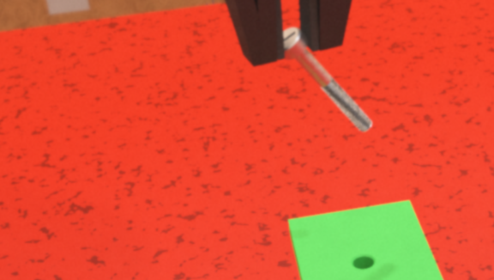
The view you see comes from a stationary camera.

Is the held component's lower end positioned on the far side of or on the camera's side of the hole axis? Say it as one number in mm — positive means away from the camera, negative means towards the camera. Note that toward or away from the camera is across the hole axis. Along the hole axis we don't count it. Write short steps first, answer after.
Tip at [365, 126], hole at [363, 261]
Gap along the axis ≈ 29.0 mm
Pushed straight in, it lands at [374, 248]
Its miss has a component of 12.6 px away from the camera
Scale that way ≈ 2.93 px/mm
Offset = 12.6 / 2.93 = 4.3 mm
Final answer: 4.3
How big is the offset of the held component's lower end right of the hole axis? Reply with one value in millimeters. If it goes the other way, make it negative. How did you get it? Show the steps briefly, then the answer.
Tip at [365, 126], hole at [363, 261]
Gap along the axis ≈ 29.0 mm
Pushed straight in, it lands at [374, 248]
Its miss has a component of 12.5 px right
Scale that way ≈ 4.89 px/mm
Offset = 12.5 / 4.89 = 2.6 mm
Final answer: 2.6
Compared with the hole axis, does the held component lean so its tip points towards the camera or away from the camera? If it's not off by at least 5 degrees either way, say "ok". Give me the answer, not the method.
Away
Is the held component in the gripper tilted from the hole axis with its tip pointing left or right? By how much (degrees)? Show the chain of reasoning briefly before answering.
Tip at [365, 126]
20 mm back along its center line: [308, 62]
If it were straight, that would be at [359, 32]
The difference has a component of 52.8 px left
At about 5.42 px/mm, that's 52.8 / 5.42 = 9.7 mm
Its upper end leans asin(9.7 / 20) = 29° that way, so its tip points right
Final answer: 29 degrees right
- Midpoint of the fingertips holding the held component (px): [293, 50]
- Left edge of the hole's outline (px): [352, 262]
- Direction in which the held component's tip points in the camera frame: [0.55, 0.60, 0.58]
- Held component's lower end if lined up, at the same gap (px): [353, 138]
